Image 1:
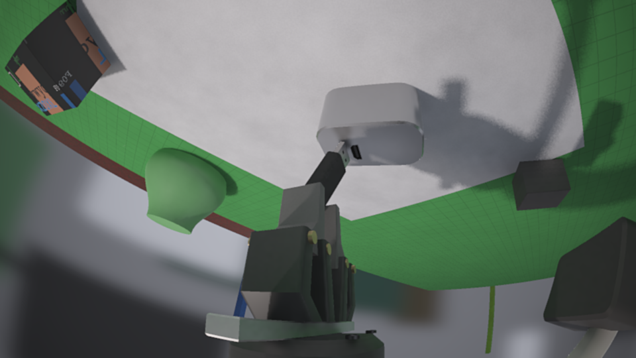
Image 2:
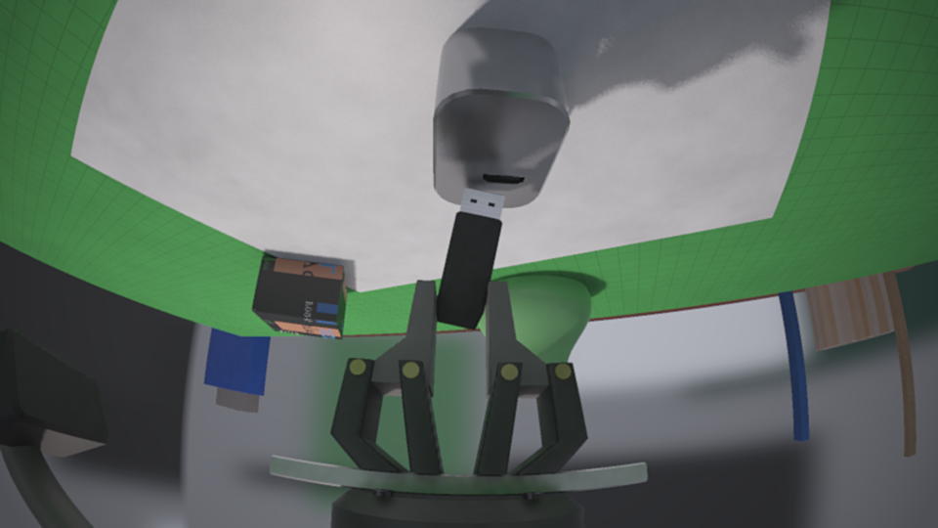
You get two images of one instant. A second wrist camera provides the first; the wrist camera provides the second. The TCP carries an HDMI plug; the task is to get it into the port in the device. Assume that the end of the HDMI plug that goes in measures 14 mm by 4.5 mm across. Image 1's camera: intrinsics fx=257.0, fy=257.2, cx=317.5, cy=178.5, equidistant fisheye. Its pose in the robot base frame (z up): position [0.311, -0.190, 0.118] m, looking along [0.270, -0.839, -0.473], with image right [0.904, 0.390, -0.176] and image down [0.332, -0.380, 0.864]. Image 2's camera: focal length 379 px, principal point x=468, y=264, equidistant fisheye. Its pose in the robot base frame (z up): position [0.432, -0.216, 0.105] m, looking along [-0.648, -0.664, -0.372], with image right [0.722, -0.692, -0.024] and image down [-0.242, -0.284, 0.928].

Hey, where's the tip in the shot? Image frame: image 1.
x=344, y=150
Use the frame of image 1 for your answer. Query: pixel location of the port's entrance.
x=356, y=152
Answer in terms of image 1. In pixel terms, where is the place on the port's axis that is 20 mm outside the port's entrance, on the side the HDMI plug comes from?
x=352, y=182
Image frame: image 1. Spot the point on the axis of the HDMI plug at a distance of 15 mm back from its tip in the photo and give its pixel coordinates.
x=332, y=169
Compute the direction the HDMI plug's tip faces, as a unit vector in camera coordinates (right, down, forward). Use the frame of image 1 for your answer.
[0.48, -0.73, 0.48]
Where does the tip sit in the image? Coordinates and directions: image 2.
x=484, y=192
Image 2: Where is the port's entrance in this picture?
x=503, y=179
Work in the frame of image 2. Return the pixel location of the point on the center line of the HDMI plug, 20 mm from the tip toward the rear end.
x=472, y=248
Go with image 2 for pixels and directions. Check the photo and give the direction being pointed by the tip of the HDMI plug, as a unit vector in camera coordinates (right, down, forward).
[0.21, -0.97, 0.10]
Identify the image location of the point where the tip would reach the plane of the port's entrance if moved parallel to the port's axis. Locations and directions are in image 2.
x=485, y=186
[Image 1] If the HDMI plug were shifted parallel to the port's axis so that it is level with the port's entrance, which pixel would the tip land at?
x=344, y=147
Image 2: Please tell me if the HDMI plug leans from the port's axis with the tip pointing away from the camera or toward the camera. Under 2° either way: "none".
toward
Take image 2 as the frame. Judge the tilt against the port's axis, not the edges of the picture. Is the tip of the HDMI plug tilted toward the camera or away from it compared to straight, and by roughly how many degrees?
Toward the camera, 15°
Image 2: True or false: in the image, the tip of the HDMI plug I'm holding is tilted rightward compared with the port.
True
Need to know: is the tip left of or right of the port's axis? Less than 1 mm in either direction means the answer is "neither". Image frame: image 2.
left
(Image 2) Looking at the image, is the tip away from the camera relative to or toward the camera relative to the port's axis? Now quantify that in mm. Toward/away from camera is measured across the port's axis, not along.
away, 5 mm
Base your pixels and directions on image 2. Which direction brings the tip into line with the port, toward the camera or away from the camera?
toward
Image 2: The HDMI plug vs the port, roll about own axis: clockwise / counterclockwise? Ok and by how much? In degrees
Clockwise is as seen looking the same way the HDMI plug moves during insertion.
counterclockwise, 3°
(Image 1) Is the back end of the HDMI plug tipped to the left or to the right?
left
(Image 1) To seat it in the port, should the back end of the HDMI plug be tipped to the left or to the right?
right
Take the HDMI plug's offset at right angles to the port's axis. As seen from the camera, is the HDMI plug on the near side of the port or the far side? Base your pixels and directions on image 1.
near
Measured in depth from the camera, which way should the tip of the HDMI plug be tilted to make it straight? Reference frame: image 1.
Toward the camera
